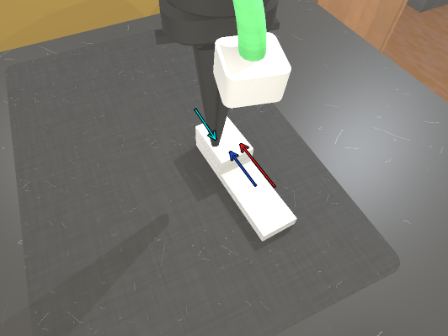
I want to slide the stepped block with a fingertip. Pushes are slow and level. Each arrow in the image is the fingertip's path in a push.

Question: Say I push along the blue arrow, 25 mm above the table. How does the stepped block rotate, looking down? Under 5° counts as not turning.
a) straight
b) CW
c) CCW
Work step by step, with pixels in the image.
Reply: The push goes from (255, 185) to (230, 152).
In the image, it goes mostly up.
The center of mass is at (233, 162). Projected to the push's height, it's at (234, 156).
The push's line passes through the center of mass.
Pushing up, through the center of mass, slides it with almost no turn.
Answer: a
